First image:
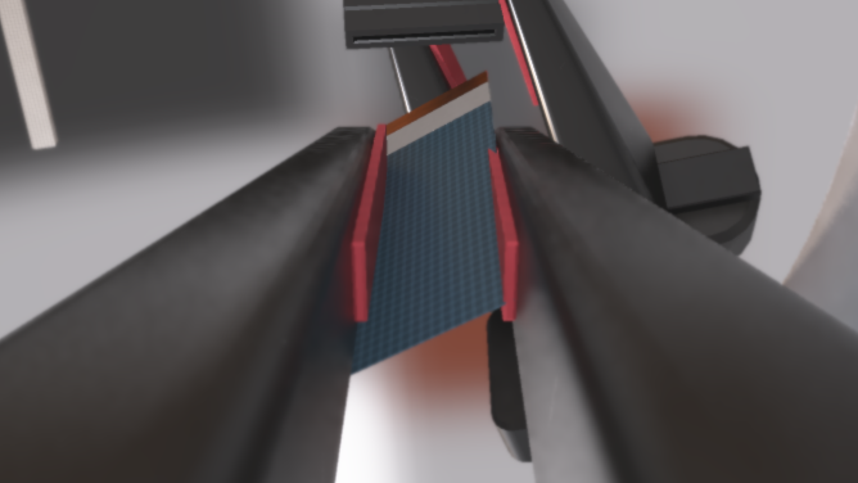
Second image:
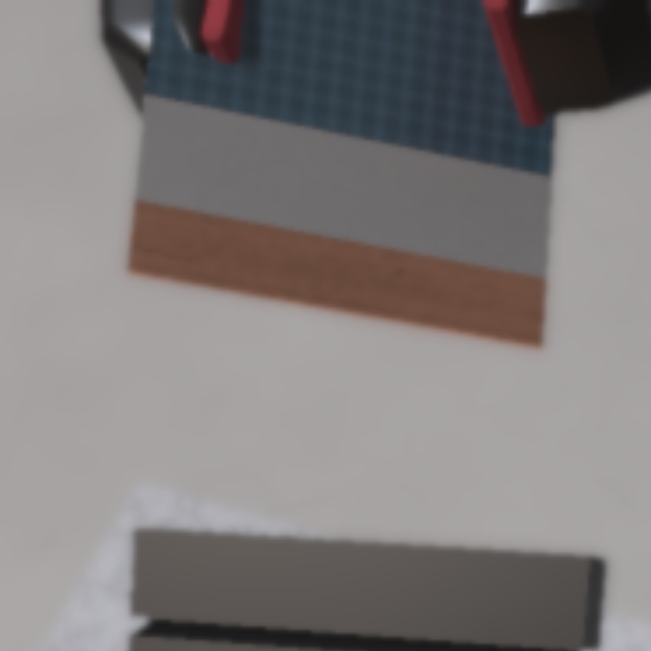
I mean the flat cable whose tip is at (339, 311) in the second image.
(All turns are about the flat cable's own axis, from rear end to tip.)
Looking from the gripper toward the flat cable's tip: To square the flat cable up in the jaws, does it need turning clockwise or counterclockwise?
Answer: clockwise
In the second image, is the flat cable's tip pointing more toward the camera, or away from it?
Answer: toward
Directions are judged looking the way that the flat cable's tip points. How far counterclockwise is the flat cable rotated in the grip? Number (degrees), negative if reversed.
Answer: 31
